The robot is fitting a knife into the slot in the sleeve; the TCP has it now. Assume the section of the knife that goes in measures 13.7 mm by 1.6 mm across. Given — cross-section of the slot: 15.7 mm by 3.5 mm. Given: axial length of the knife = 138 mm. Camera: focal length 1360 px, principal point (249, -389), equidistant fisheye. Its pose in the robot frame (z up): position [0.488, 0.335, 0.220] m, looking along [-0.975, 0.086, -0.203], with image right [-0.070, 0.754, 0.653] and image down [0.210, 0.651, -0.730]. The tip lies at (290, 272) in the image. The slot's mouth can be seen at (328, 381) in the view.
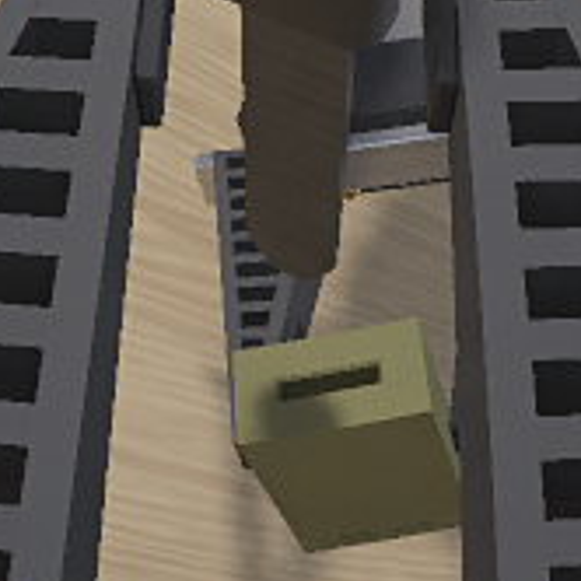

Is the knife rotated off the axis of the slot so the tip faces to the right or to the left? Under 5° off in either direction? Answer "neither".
left
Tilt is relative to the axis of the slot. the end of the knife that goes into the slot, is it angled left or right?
left
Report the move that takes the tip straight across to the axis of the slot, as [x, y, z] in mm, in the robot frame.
[7.7, 2.2, -0.5]
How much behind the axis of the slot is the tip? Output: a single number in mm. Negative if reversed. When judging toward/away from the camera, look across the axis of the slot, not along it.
8
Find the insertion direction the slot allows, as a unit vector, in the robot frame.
[-0.26, 0.79, -0.55]
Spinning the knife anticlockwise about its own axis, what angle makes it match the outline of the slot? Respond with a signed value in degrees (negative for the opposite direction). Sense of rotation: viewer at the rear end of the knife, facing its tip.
31.9
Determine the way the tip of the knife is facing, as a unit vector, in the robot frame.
[-0.40, 0.59, -0.71]
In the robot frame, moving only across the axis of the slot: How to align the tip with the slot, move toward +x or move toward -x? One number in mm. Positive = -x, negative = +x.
-8
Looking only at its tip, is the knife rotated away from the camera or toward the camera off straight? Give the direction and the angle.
Away from the camera, 12.8°
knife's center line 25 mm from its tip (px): (293, 190)
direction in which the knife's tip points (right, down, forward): [0.01, 0.81, 0.58]
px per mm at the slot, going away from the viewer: 5.3
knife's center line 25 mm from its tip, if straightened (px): (245, 172)
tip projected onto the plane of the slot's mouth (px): (321, 340)
